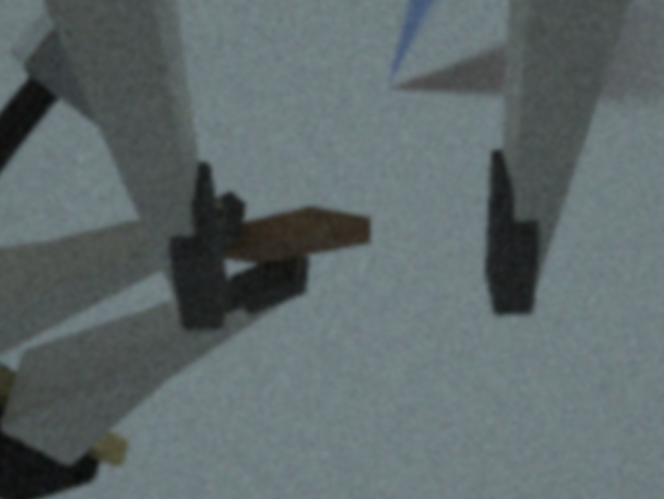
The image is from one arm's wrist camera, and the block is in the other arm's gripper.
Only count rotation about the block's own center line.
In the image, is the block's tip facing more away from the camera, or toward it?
toward

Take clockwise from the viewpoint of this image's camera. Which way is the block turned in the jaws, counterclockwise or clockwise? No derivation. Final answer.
counterclockwise
